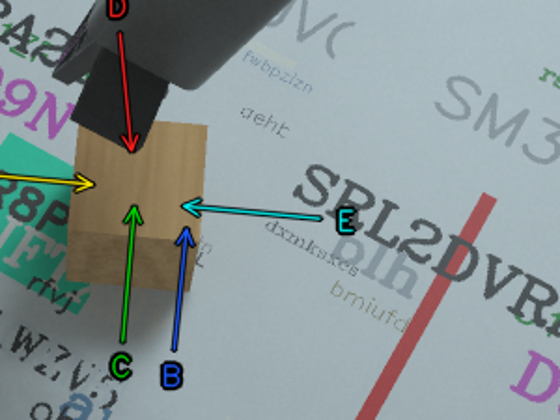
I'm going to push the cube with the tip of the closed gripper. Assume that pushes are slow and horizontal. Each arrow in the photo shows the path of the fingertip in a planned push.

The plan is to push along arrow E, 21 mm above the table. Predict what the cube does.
It slides along with almost no turn.
